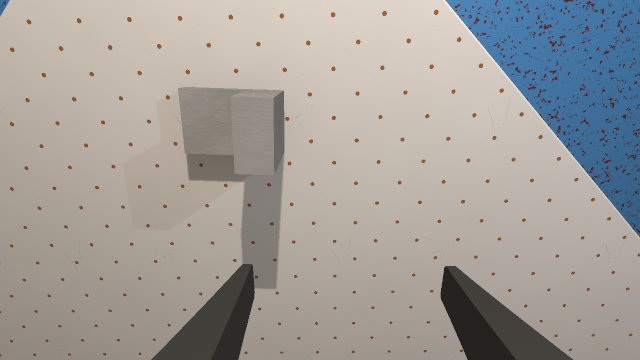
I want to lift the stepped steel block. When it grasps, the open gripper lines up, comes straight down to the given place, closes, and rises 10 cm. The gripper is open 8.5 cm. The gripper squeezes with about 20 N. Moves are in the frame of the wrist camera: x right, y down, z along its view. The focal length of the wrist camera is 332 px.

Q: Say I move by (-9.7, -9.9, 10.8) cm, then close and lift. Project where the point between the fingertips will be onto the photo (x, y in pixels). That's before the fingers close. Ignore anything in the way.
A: (210, 111)

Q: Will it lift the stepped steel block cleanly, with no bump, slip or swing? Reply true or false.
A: false
